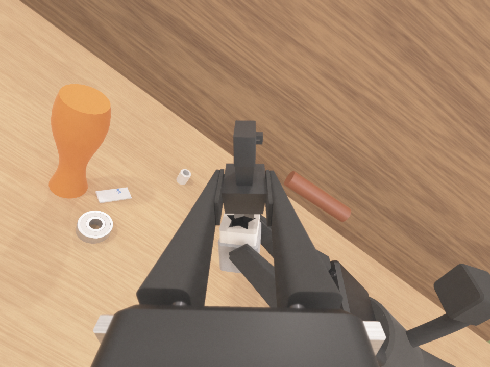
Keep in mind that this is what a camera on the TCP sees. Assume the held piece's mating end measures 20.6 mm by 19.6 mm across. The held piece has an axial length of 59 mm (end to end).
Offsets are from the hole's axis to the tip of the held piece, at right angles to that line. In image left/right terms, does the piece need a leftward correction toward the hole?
Yes
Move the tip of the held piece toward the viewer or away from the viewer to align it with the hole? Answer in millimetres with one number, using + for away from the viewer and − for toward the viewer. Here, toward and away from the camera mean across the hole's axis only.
0.1
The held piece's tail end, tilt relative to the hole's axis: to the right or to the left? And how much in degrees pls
0°
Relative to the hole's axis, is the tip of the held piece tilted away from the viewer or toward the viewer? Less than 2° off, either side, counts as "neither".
neither
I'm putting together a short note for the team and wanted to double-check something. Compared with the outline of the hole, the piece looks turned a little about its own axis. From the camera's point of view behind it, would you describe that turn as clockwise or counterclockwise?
Counterclockwise
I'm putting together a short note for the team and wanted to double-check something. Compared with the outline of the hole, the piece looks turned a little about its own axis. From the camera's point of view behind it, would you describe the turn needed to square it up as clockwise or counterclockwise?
Clockwise
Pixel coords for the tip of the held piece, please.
[244, 210]
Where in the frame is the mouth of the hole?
[240, 219]
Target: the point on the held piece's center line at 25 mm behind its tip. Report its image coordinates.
[244, 179]
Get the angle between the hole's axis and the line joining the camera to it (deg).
49
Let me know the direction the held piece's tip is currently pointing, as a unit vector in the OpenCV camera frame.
[-0.01, 0.84, 0.55]
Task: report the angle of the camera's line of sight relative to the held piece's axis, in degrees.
51
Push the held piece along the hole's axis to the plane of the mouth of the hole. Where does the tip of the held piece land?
[244, 219]
